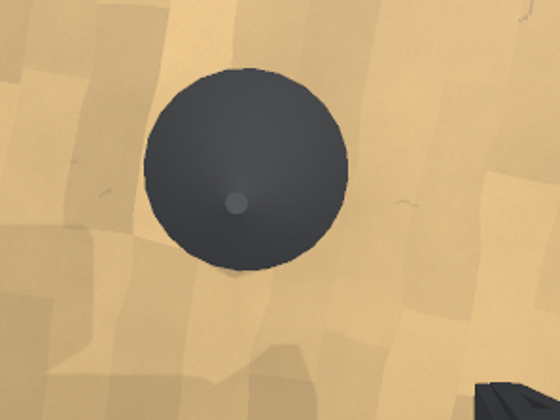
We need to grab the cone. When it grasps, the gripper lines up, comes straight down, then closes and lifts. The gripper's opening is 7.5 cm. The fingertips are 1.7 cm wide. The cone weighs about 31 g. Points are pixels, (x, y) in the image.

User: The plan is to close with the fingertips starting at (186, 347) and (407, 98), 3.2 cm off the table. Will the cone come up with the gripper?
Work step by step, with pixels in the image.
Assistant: Way in: clear.
The fingers overlap it by 0.5 cm from their tips.
They only catch its edge, so the first finger pushes it aside.
Answer: No.
